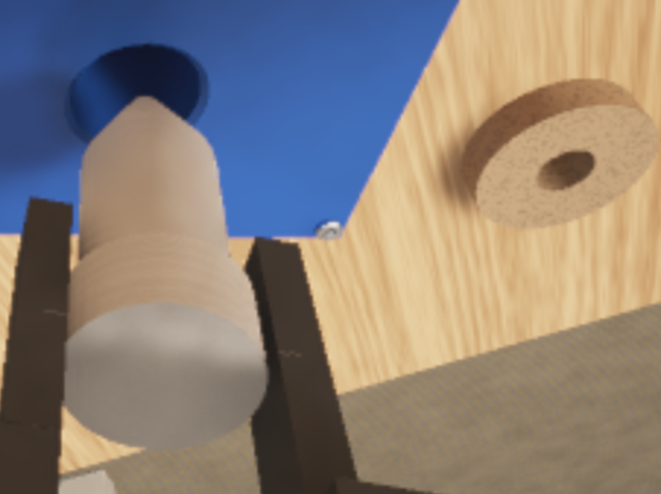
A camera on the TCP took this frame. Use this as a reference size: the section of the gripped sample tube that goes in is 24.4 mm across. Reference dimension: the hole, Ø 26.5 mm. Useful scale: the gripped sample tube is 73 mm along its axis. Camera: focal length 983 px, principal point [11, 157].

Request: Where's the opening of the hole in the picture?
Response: [136, 101]
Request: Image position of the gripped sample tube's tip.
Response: [144, 109]
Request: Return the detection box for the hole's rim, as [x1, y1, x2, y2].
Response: [71, 49, 202, 148]
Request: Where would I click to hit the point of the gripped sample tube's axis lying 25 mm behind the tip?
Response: [148, 182]
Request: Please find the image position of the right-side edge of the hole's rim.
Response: [201, 84]
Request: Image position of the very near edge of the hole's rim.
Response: [124, 52]
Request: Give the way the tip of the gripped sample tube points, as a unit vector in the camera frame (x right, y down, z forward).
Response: [0.08, -0.56, 0.82]
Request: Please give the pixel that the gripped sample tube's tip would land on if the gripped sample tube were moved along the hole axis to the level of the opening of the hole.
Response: [143, 103]
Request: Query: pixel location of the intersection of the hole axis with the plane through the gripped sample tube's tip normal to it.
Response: [138, 107]
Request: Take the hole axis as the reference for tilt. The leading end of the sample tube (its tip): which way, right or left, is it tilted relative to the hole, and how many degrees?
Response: Right, 6.0°
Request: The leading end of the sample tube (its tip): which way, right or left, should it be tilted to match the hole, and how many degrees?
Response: Left, 6.0°
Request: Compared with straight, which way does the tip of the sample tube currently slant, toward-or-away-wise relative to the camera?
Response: Away from the camera
